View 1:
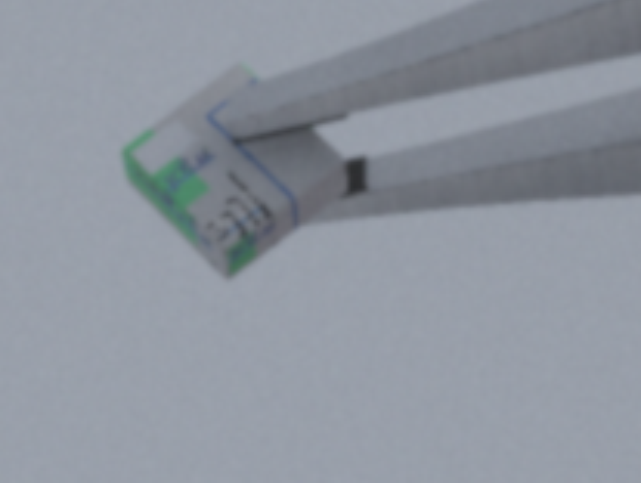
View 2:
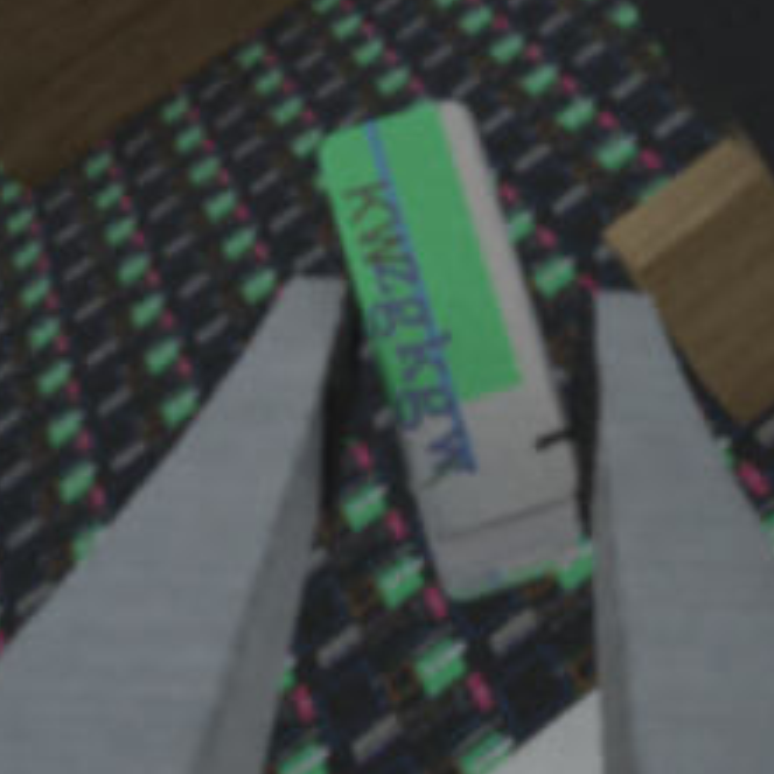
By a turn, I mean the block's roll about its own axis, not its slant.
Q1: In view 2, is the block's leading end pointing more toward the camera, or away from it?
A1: Away
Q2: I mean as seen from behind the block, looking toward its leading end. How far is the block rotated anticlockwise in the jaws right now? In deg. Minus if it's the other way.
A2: 20
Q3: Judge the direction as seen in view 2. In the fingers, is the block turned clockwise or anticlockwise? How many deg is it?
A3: 20° anticlockwise
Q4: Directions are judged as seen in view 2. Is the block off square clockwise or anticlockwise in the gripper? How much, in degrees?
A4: 20° anticlockwise
